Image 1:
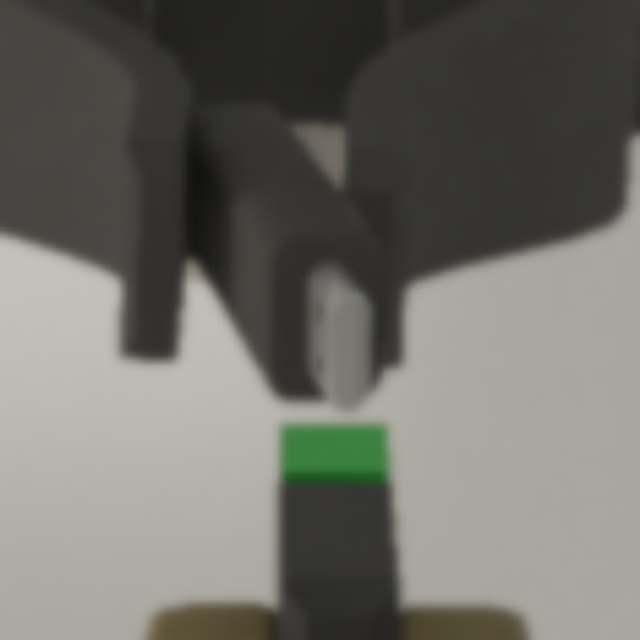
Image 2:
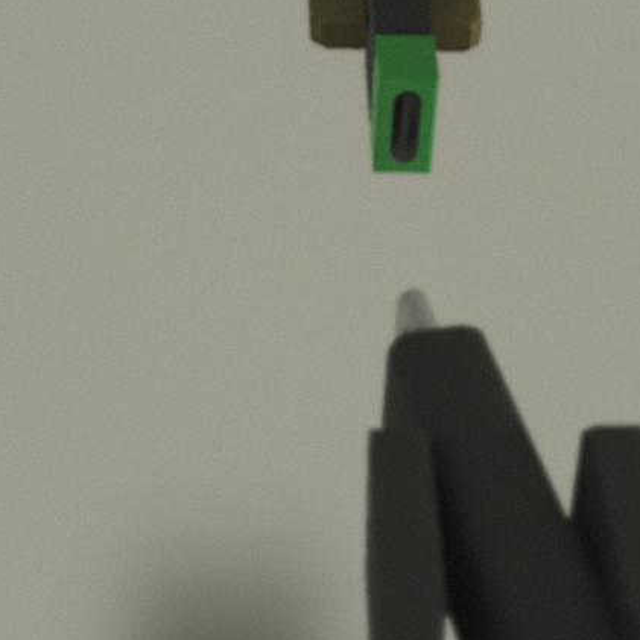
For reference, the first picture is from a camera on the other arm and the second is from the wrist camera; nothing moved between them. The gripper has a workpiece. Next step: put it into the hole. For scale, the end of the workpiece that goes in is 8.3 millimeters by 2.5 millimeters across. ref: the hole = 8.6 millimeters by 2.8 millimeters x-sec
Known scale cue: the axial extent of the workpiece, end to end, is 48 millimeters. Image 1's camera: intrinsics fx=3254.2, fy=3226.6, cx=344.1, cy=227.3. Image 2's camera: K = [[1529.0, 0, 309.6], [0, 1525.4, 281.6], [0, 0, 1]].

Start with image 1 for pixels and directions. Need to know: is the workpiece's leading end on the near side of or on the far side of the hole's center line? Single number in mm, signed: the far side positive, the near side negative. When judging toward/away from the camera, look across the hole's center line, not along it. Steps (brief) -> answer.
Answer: Image 1: tip at x=350, y=354, hole at x=332, y=520
Image 2: tip at x=408, y=324, hole at x=405, y=127
Let g be the gap along the axis, d the offset away from image 1's camera, and s the offset to the right in image 1
s ≈ 1.5 mm
In image 1 it looks 10.6 mm out along the axis: 0.36 g - 0.93 d + 0.01 s = 10.6
In image 2 it looks 16.6 mm out along the axis: 0.56 g + 0.81 d - 0.17 s = 16.6
Solving: g = 29.8 mm, d = 0.2 mm
Final answer: 0.2
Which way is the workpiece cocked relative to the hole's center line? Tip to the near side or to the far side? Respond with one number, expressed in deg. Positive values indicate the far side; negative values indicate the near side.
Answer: 1
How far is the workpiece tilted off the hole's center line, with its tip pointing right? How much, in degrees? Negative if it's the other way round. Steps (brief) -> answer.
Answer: Tip at x=350, y=354
30 mm back along its center line: x=261, y=223
If it were straight, that would be at x=342, y=224
The difference has a component of 81.0 px left
At about 13.82 px/mm, that's 81.0 / 13.82 = 5.9 mm
Its rear end leans asin(5.9 / 30) = 11° that way, so its tip points right
Final answer: 11
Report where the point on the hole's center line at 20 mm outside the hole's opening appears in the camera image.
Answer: x=327, y=401
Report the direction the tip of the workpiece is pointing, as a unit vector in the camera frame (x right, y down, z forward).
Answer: [0.21, 0.28, -0.94]
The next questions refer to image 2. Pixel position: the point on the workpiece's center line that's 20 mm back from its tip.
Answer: x=476, y=494
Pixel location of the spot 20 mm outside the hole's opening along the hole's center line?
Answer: x=419, y=251
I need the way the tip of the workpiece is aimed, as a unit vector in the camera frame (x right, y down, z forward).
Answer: [-0.21, -0.62, 0.76]
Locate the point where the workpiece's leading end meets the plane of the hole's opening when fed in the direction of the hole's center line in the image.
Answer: x=390, y=129
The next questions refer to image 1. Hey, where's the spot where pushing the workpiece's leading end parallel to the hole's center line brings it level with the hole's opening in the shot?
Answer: x=360, y=525
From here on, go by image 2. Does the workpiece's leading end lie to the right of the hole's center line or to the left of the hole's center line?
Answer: Left
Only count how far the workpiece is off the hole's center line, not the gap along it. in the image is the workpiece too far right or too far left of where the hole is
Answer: too far left
